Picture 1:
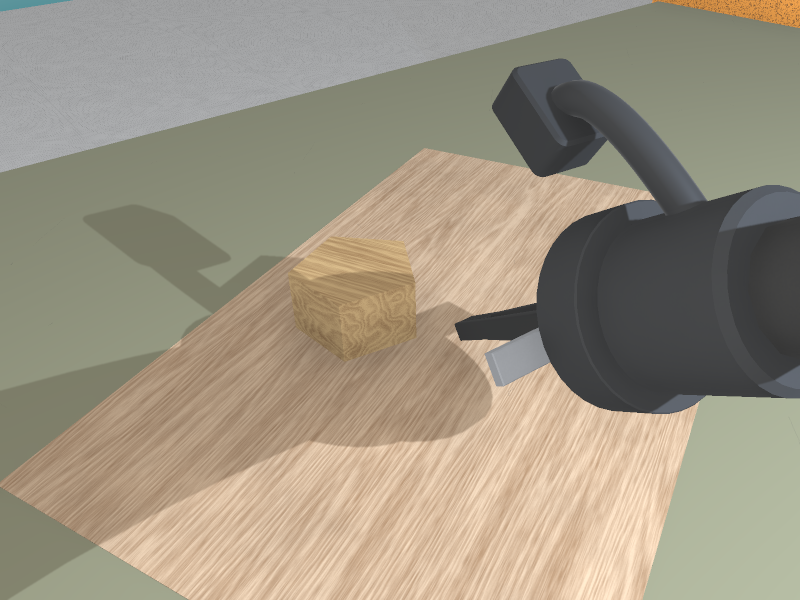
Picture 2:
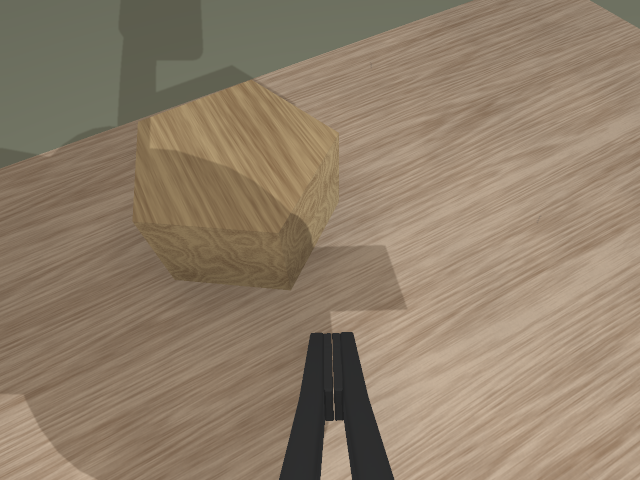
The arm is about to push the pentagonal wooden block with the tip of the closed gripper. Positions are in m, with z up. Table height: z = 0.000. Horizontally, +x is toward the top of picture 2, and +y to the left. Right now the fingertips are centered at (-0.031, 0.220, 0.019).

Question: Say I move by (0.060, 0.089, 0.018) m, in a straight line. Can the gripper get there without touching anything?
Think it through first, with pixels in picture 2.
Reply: Path of the gripper's tip: (332, 346) to (86, 173)
Height above the table: 0.019 m to 0.037 m
After 0.052 m, a finger hits the pentagonal wooden block at (222, 243).
Answer: No

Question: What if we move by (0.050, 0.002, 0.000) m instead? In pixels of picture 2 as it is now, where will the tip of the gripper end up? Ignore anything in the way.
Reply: (325, 218)
